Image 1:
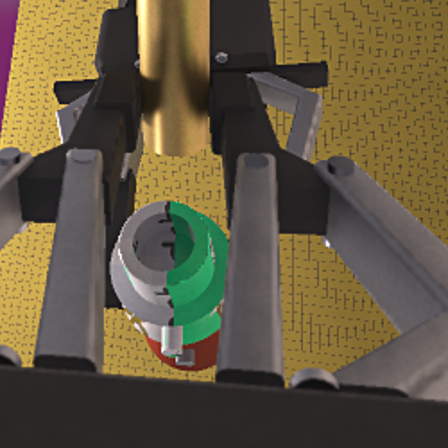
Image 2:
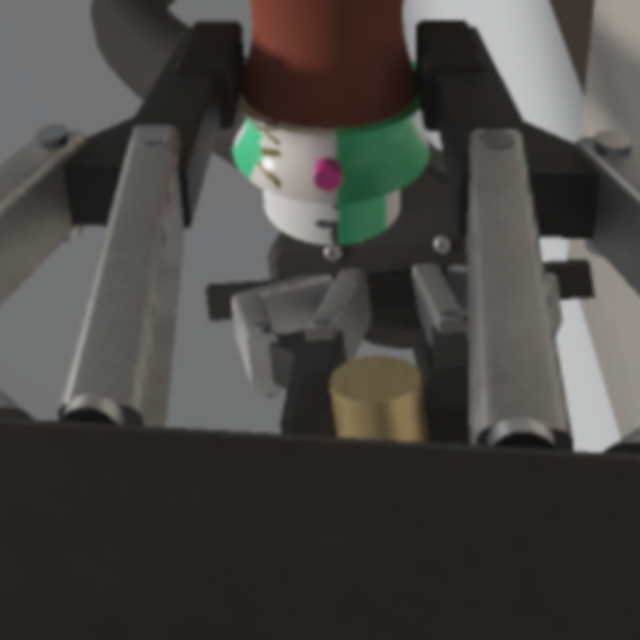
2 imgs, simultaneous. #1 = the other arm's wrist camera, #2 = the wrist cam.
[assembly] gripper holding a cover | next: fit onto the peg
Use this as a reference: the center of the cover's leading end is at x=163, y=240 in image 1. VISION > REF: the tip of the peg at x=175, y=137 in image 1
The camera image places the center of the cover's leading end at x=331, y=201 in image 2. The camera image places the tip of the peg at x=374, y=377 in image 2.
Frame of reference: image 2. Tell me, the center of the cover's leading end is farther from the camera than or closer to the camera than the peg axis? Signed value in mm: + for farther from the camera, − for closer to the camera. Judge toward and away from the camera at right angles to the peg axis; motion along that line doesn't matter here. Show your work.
Leading end at x=331, y=201, peg at x=374, y=377
Gap along the axis ≈ 34.3 mm
Pushed straight on, it lands at x=354, y=371
Its miss has a component of 7.7 px farther from the camera
Scale that way ≈ 2.56 px/mm
Offset = 7.7 / 2.56 = 3.0 mm
=> 3.0
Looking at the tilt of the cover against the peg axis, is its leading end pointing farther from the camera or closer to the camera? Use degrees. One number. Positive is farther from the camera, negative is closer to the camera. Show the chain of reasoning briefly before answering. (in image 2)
If it were straight, the cover would be seen about 74° from end-on
It's seen about 54° from end-on
Its back end leans 74 - 54 = 20° closer to the camera, so its leading end points farther from the camera
=> 20
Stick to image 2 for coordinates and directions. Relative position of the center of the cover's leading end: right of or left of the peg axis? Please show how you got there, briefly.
Leading end at x=331, y=201, peg at x=374, y=377
Gap along the axis ≈ 34.3 mm
Pushed straight on, it lands at x=354, y=371
Its miss has a component of 19.2 px left
Scale that way ≈ 5.06 px/mm
Offset = 19.2 / 5.06 = 3.8 mm
=> left
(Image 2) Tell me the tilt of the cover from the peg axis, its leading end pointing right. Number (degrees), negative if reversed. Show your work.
Leading end at x=331, y=201
30 mm back along its center line: x=328, y=67
If it were straight, that would be at x=311, y=53
The difference has a component of 14.9 px right
At about 5.15 px/mm, that's 14.9 / 5.15 = 2.9 mm
Its back end leans asin(2.9 / 30) = 6° that way, so its leading end points left
=> -6
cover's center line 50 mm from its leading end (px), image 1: x=187, y=312
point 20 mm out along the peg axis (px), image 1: x=176, y=196
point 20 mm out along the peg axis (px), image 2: x=361, y=276
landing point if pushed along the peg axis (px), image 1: x=160, y=142
